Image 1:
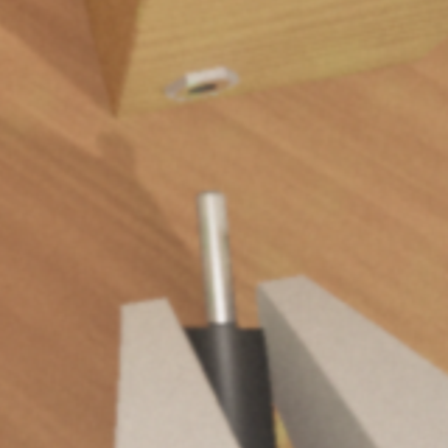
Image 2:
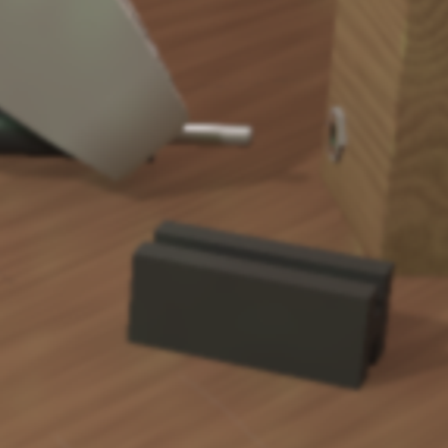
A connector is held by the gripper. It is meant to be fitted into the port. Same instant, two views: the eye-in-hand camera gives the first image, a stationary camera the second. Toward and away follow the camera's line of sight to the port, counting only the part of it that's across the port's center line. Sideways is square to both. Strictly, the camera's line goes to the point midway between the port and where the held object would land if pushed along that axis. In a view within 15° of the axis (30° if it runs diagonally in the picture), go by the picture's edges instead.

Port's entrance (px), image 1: [202, 88]
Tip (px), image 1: [209, 192]
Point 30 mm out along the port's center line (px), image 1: [265, 302]
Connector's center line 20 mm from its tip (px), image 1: [223, 342]
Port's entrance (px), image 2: [332, 134]
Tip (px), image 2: [252, 137]
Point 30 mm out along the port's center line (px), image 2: [172, 134]
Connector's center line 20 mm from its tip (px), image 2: [144, 133]
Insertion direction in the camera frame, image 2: [1.00, 0.00, 0.00]
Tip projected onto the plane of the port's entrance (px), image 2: [328, 137]
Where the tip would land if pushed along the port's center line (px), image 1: [181, 95]
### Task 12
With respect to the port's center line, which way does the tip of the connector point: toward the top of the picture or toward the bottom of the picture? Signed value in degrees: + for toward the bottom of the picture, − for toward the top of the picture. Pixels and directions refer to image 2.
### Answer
2
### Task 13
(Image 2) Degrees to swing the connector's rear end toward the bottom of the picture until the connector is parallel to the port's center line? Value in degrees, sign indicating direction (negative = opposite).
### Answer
2
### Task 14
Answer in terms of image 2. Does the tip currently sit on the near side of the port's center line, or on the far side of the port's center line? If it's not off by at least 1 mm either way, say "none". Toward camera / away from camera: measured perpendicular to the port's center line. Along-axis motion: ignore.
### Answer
Far side
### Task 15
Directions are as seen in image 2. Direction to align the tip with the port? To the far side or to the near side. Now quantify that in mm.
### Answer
Near side, 3.1 mm
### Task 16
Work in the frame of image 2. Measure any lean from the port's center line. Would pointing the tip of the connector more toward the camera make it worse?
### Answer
Yes
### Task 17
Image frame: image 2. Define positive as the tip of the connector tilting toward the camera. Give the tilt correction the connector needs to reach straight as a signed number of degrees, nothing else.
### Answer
-10
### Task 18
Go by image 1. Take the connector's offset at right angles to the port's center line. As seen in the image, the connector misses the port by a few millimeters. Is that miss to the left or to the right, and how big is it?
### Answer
To the left, 3.0 mm
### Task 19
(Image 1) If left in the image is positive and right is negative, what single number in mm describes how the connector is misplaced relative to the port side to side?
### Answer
+3.0 mm
